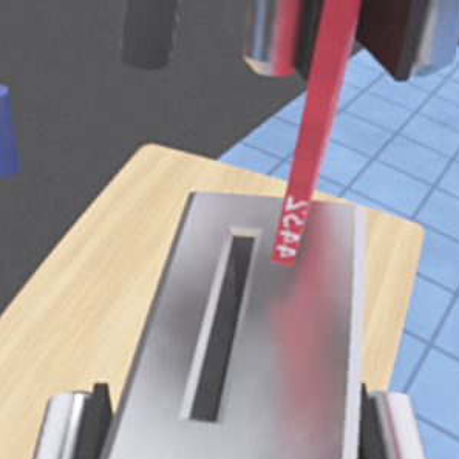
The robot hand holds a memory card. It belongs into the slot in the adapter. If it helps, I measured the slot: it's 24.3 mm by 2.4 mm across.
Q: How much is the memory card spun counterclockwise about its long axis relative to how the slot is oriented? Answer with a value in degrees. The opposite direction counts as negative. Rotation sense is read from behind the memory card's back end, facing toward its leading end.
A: -6.0
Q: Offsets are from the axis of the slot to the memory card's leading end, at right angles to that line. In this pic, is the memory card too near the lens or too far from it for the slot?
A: Too far
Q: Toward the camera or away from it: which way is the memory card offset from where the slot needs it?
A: Away
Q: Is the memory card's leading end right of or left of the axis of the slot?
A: right
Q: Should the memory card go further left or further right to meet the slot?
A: left
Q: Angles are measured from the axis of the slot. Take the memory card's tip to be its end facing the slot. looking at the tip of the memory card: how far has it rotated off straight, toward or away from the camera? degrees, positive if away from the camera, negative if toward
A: +1.8°
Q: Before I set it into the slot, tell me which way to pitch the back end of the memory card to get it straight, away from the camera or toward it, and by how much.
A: Away from the camera by 1.8°
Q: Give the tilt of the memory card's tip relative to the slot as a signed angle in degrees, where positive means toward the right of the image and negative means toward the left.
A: -8.1°
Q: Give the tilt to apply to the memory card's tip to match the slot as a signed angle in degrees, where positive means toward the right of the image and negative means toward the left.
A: +8.1°
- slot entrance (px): (225, 311)
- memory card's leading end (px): (303, 194)
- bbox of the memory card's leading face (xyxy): [270, 137, 328, 268]
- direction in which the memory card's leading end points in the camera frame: [-0.09, 0.59, 0.80]
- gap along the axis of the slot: 2.5 mm
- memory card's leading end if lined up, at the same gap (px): (225, 292)
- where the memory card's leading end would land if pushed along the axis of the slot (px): (302, 212)
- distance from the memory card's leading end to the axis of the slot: 17.5 mm
